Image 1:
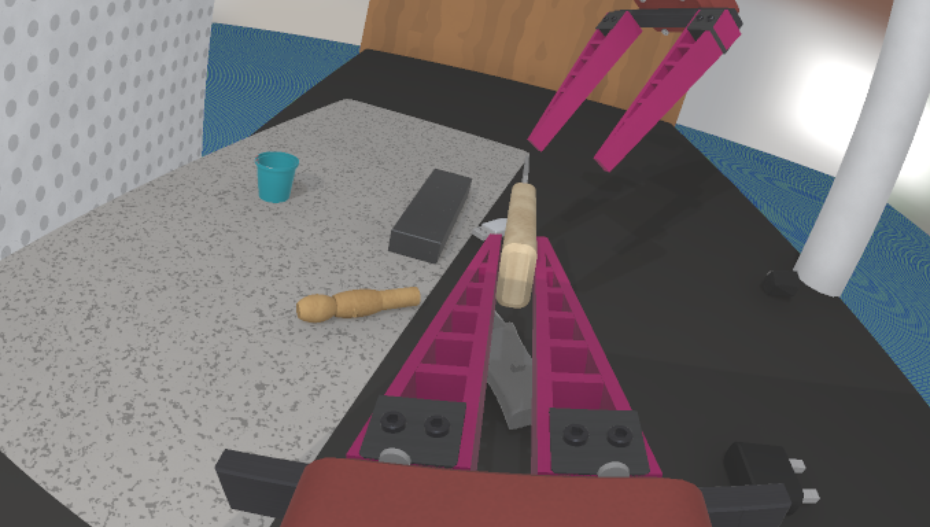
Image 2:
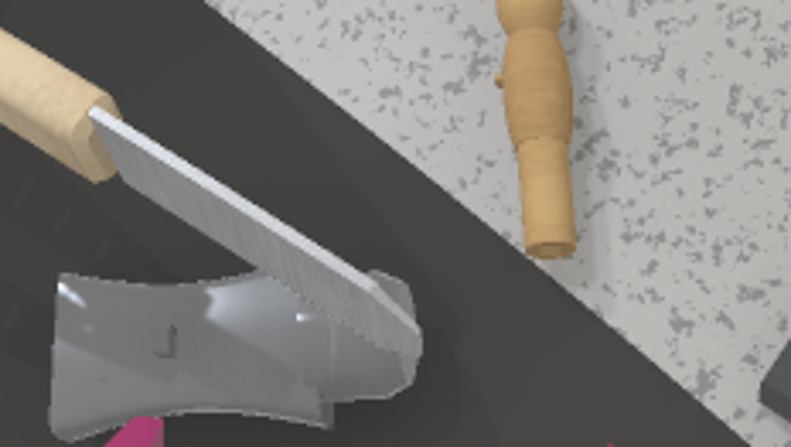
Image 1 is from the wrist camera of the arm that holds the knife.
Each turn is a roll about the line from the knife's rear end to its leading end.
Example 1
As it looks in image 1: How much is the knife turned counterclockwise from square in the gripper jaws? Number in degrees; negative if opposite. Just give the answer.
-5
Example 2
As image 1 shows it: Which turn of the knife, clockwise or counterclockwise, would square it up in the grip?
counterclockwise
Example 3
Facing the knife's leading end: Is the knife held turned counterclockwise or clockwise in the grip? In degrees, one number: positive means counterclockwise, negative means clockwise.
+5
